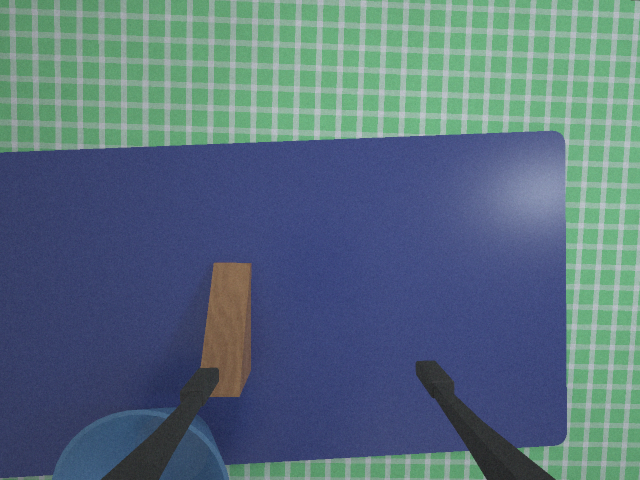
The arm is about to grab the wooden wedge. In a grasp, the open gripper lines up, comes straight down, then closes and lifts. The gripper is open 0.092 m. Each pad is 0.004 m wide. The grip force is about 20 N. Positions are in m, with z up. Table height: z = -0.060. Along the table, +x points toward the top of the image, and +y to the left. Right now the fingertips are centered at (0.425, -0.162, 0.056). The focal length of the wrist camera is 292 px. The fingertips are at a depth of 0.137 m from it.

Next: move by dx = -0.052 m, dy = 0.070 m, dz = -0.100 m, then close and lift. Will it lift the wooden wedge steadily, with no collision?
Yes
